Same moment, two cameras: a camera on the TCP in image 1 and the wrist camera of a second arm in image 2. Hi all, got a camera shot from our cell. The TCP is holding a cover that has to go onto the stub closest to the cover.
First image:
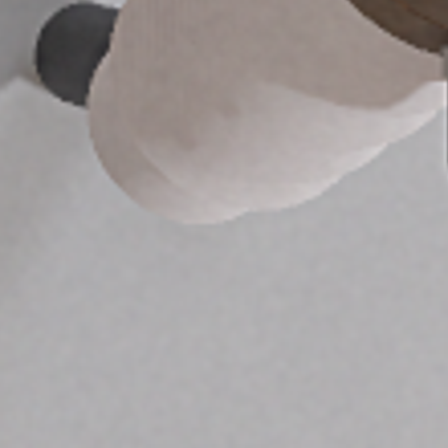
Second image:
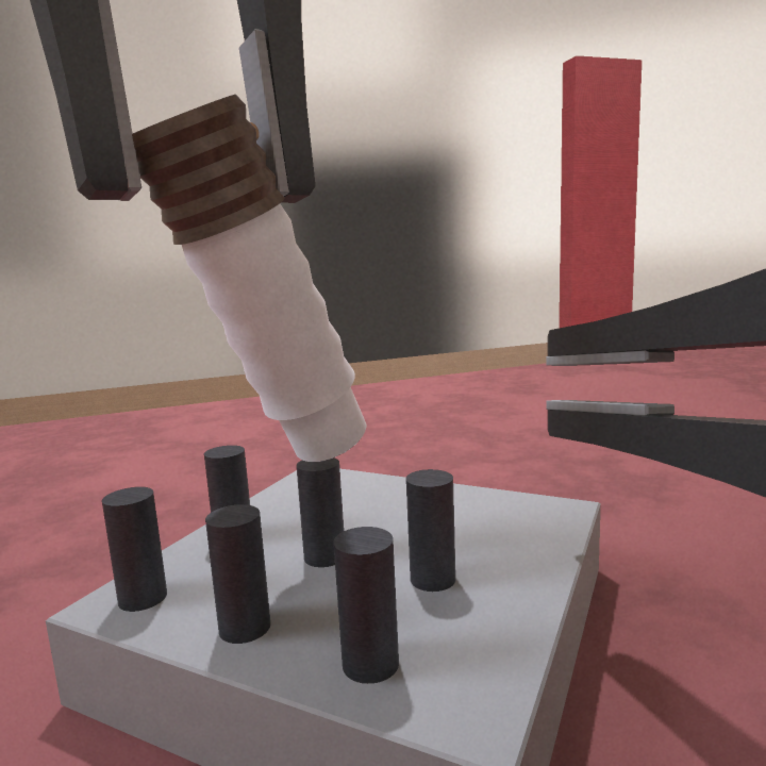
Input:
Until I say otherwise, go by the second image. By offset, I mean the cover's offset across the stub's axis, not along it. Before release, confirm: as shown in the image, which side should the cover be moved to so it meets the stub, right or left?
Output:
Left

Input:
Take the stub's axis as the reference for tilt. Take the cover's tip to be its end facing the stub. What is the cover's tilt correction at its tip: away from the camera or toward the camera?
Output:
The tip needs 14° toward the camera.

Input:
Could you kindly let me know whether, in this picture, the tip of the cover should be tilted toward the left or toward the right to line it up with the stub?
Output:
The tip should be tilted toward the left.

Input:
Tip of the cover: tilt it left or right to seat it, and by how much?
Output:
Left by 18°
